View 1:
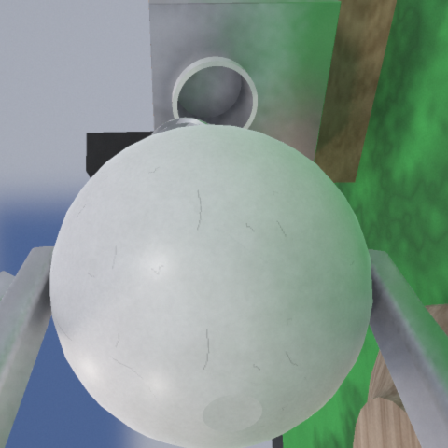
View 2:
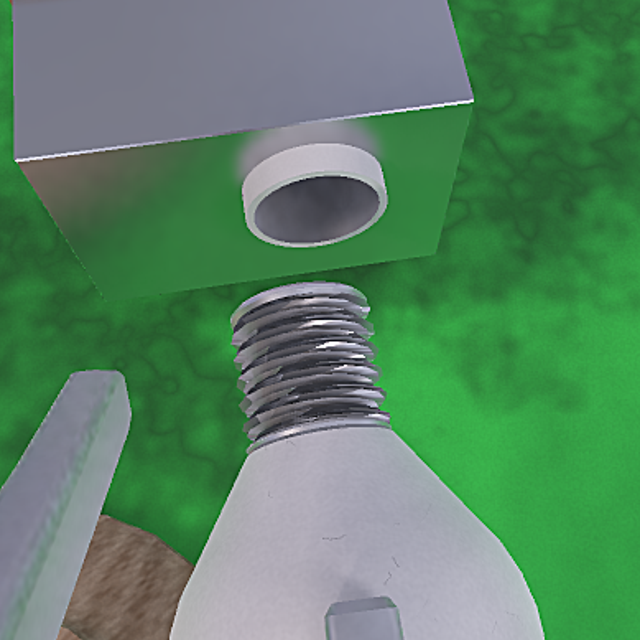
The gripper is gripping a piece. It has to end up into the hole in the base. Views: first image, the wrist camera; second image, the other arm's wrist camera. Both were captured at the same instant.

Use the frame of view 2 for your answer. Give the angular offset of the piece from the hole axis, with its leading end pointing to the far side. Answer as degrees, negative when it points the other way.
-1.4
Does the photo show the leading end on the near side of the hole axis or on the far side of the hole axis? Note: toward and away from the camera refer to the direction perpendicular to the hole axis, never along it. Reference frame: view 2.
near side
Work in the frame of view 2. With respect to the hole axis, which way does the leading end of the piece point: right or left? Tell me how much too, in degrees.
left, 0.5°
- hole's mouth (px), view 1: (215, 105)
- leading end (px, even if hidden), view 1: (184, 156)
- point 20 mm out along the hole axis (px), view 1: (222, 125)
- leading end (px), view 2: (298, 309)
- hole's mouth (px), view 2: (317, 212)
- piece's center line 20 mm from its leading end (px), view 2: (316, 415)
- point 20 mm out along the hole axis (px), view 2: (332, 298)
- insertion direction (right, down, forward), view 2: [-0.16, -0.91, 0.37]
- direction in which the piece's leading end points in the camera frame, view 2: [-0.17, -0.92, 0.35]
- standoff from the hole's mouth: 26.6 mm
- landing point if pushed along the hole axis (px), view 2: (279, 185)
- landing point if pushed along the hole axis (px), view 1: (181, 126)
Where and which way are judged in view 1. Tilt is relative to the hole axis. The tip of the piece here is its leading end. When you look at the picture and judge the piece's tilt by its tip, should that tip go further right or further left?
The tip should go further right.
